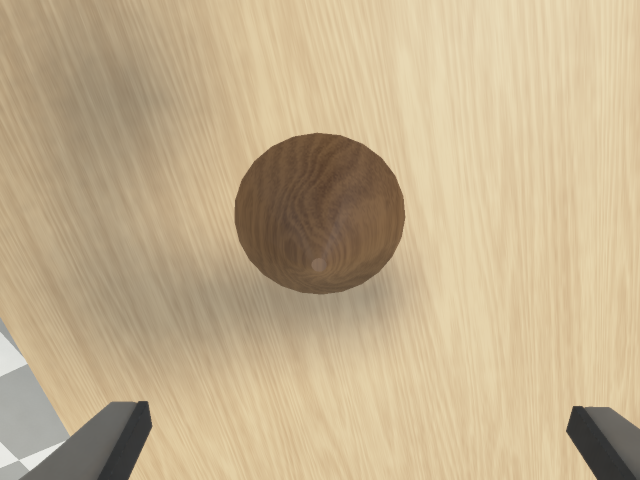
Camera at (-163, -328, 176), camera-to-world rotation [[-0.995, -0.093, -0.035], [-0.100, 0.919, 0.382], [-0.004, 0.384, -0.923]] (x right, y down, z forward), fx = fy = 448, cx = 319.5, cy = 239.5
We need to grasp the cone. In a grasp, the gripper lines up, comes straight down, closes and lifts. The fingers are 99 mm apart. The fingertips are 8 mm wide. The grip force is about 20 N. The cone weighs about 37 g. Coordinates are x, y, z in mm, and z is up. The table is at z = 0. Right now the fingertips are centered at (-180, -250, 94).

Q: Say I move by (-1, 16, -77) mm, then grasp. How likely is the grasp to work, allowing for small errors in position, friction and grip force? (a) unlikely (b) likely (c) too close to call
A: a

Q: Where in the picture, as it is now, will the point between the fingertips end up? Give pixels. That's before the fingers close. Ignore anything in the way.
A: (342, 305)
